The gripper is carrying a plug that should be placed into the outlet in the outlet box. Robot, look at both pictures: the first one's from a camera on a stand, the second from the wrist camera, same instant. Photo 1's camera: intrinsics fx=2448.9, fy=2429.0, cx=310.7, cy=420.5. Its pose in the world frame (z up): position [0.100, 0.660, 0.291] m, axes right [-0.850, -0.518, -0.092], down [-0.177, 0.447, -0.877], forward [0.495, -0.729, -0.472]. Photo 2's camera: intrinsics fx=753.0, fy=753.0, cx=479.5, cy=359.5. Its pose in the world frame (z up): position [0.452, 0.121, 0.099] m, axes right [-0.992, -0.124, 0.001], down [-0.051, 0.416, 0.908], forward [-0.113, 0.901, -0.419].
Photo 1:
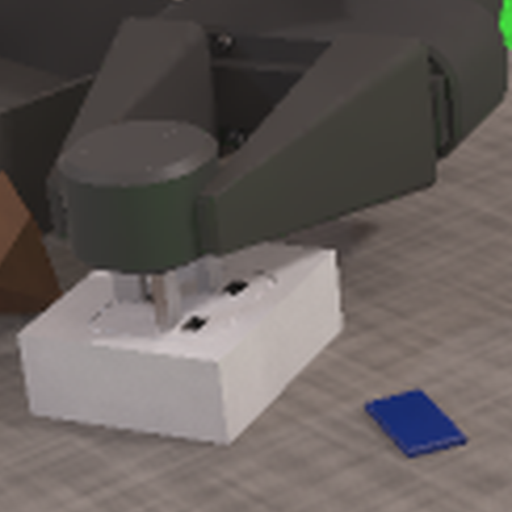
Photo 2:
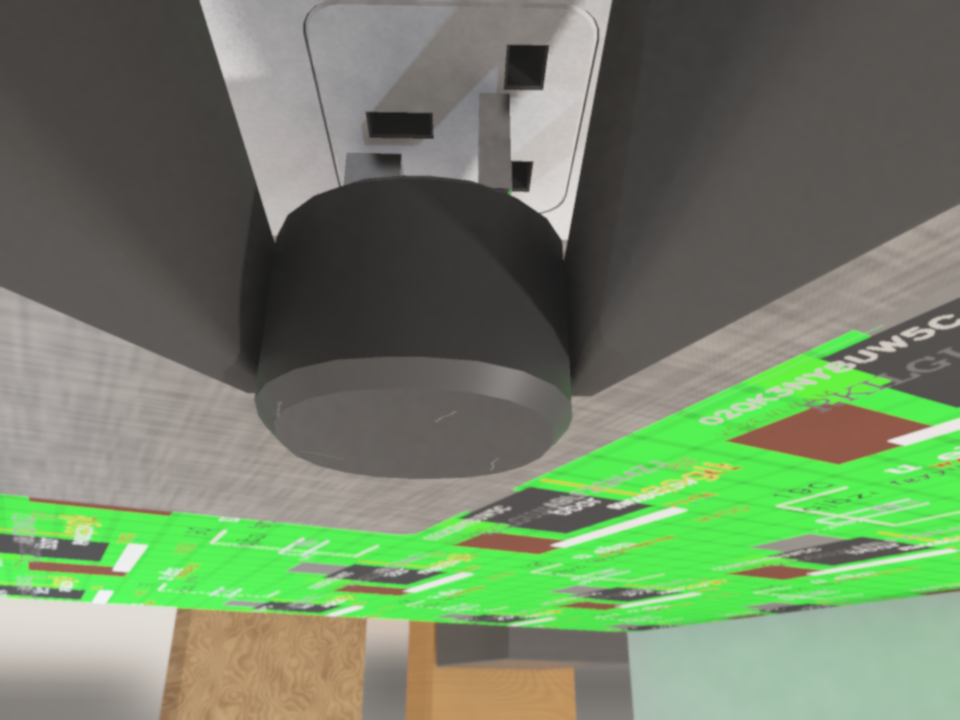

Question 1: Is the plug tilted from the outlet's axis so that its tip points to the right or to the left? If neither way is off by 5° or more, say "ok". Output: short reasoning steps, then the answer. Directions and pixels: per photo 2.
Tip at (426, 160)
30 mm back along its center line: (419, 342)
If it were straight, that would be at (419, 342)
The difference has a component of 0.0 px to the right
At about 7.63 px/mm, that's 0.0 / 7.63 = 0.0 mm
Its tail end leans asin(0.0 / 30) = 0° that way
Answer: ok
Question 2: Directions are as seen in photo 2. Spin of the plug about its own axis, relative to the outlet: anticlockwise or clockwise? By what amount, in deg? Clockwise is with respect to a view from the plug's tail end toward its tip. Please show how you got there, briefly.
Across its tip, its midline runs from (348, 159) to (503, 161)
Matched to the outlet, that would run from (348, 159) to (503, 161)
So it's rolled about 0°
Answer: 0°
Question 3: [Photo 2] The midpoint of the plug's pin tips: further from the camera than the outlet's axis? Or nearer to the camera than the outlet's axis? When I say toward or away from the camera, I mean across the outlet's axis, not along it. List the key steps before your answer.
Photo 2: tip at (426, 160), outlet at (453, 126)
Photo 1: tip at (158, 303), outlet at (182, 301)
Let g be the gap along the axis, d the offset away from photo 2's camera, and s the offset to the right in photo 2
s ≈ -3.7 mm
In photo 2 it looks 4.9 mm out along the axis: 0.74 g + 0.67 d + 0.01 s = 4.9
In photo 1 it looks 0.4 mm out along the axis: 0.91 g - 0.35 d - 0.24 s = 0.4
Solving: g = 1.6 mm, d = 5.6 mm
Answer: further
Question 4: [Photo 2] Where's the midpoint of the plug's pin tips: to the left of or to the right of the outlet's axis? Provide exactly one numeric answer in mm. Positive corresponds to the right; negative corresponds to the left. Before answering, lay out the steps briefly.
Tip at (426, 160), outlet at (453, 126)
Gap along the axis ≈ 1.6 mm
Pushed straight in, it lands at (426, 151)
Its miss has a component of 25.7 px to the left
Scale that way ≈ 6.87 px/mm
Offset = 25.7 / 6.87 = 3.7 mm
Answer: -3.7
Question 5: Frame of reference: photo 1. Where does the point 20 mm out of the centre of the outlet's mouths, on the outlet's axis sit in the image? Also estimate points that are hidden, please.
(173, 231)
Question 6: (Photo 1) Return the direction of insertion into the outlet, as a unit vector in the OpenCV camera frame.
[0.09, 0.88, 0.47]
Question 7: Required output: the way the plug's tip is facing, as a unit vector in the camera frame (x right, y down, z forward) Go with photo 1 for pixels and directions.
[0.09, 0.88, 0.47]
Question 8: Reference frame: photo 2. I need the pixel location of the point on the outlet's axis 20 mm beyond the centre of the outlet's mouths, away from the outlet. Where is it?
(450, 244)
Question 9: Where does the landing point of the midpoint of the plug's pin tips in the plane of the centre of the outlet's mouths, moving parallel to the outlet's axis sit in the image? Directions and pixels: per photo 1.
(158, 309)
